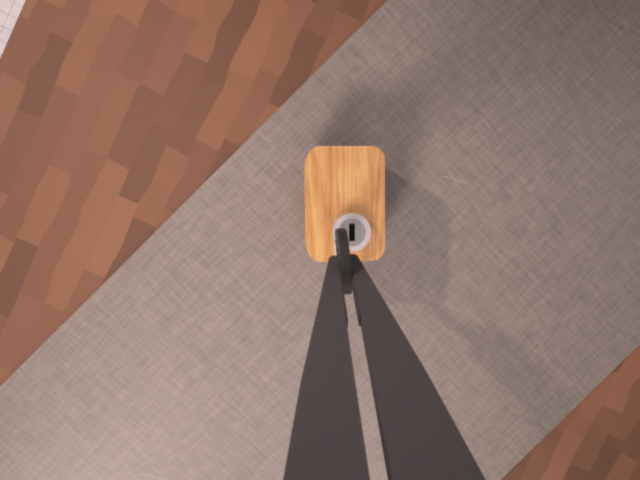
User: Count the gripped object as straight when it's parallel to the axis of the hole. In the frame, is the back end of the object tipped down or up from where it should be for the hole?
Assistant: down
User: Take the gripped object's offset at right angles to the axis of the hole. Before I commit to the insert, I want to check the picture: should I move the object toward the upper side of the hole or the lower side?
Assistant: Move it toward the upper side in the picture.
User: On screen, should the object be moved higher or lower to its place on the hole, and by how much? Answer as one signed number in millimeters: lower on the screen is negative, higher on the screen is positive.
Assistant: +6 mm
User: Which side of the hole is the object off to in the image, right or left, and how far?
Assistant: Left, 9 mm
